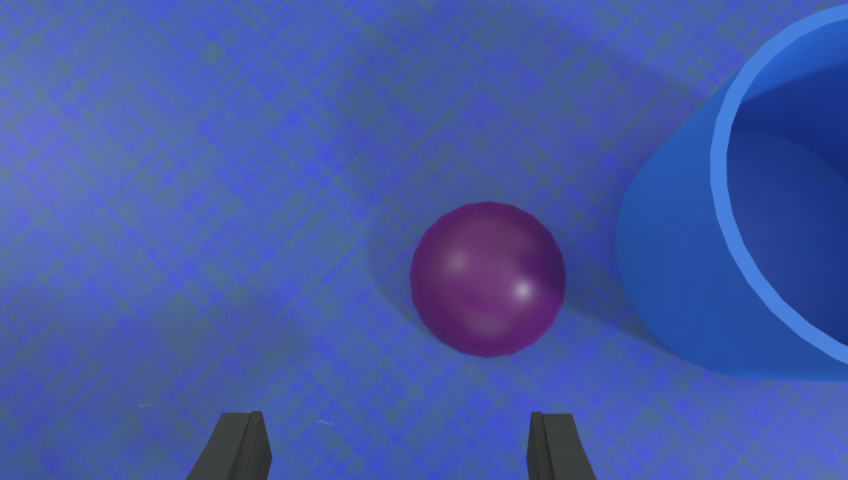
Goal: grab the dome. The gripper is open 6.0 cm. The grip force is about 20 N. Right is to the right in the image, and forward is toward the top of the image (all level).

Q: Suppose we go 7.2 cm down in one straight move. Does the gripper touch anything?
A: Yes
